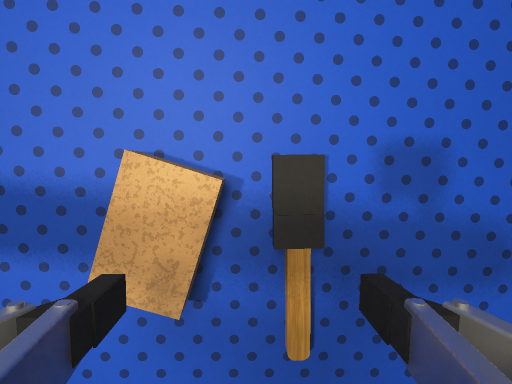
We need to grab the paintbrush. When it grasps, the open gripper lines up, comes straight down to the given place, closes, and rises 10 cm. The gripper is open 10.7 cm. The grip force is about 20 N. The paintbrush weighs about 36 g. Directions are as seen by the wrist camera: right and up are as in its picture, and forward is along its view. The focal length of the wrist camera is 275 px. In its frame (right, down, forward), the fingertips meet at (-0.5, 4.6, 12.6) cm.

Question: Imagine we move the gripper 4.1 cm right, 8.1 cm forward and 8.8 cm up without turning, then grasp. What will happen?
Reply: The fingers miss it, and close on air.

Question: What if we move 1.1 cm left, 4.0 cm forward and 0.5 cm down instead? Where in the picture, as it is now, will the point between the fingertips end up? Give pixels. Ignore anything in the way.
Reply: (229, 276)
